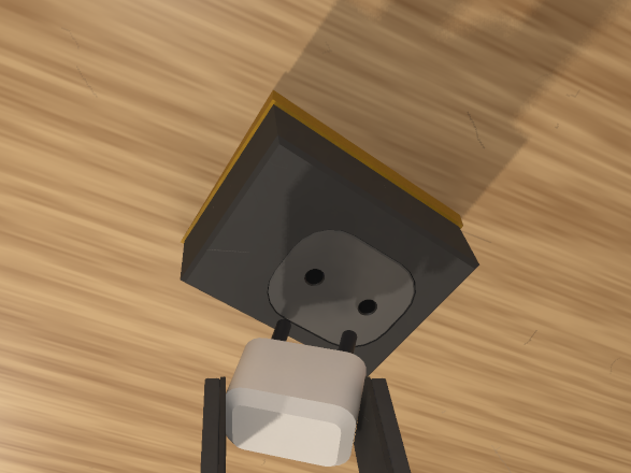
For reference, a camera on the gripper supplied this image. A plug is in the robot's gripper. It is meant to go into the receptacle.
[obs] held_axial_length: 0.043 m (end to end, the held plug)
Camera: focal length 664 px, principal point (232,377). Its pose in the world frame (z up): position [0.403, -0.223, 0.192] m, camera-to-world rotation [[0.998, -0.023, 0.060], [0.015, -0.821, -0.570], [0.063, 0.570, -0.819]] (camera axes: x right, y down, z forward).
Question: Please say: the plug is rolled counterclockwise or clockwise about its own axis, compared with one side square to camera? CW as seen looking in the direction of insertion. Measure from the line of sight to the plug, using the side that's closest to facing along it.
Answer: counterclockwise
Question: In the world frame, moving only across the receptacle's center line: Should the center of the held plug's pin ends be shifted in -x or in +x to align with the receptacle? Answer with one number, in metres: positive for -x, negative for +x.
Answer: -0.0066
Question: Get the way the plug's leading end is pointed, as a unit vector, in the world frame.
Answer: [0.33, 0.14, -0.94]
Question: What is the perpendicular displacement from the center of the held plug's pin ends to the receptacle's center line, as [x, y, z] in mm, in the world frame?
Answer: [6.6, 9.3, 1.3]
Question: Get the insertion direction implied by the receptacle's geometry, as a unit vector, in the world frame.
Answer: [0.06, 0.10, -0.99]
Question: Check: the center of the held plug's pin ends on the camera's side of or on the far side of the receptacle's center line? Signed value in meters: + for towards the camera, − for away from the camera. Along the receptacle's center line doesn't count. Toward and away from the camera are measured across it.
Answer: -0.0073
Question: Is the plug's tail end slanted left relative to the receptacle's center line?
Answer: yes
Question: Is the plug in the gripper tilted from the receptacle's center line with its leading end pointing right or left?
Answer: right
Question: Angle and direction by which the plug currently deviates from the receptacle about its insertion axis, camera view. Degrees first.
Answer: 32° counterclockwise
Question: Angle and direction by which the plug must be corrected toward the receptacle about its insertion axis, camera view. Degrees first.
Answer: 32° clockwise
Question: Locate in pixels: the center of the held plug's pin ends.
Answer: (316,329)
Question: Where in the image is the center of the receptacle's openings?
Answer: (341,292)
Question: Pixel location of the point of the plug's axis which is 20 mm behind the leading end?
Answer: (303,374)
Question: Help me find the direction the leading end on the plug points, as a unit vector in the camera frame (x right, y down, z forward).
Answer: [0.27, -0.65, 0.71]
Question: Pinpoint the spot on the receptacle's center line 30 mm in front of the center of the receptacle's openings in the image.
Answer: (356,359)
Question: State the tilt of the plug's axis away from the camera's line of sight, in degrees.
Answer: 39
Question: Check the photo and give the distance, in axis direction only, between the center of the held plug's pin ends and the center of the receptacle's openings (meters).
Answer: 0.0051
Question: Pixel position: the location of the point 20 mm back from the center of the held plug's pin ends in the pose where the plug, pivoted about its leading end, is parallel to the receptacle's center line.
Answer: (324,374)
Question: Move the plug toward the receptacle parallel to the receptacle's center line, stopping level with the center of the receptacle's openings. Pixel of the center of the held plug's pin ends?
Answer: (315,319)
